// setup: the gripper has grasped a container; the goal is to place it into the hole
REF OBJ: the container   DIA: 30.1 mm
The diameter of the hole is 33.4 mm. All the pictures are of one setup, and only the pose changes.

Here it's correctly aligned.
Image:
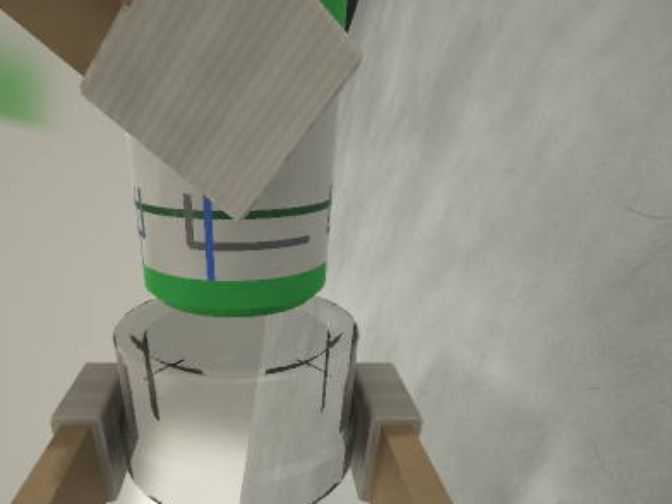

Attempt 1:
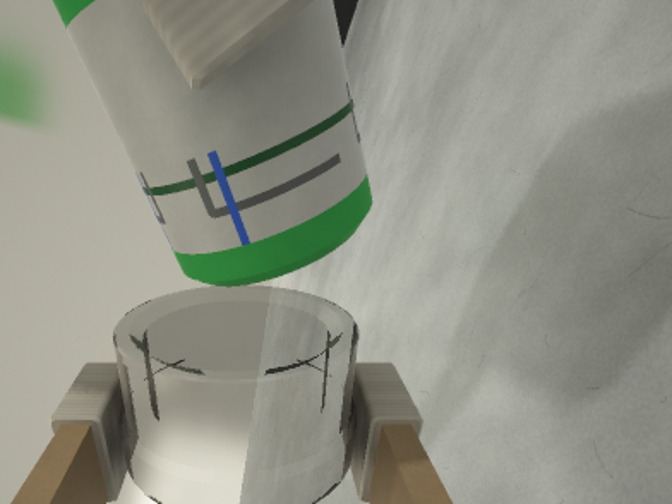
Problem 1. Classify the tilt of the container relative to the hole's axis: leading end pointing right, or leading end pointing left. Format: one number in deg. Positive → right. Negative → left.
20
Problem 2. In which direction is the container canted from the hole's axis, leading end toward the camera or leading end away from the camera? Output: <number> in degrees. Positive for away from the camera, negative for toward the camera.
7
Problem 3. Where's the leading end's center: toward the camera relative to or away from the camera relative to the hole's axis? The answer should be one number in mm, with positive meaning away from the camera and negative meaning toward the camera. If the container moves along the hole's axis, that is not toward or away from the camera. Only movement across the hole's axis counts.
-3.7
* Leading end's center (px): (276, 242)
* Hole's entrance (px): (236, 321)

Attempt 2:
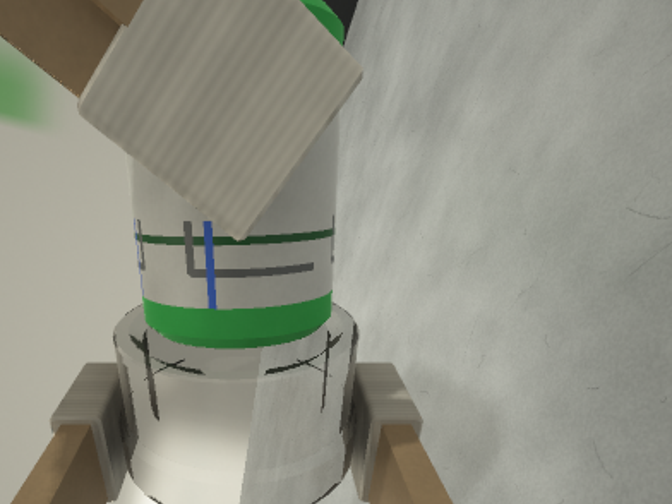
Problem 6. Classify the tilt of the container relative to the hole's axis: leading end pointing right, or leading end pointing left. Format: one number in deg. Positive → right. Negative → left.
1
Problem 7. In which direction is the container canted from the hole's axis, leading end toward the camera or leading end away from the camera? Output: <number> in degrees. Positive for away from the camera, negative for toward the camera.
-7
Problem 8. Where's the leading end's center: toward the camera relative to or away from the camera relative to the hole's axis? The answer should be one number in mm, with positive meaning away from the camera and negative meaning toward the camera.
-5.4
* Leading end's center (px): (239, 323)
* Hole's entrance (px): (236, 321)
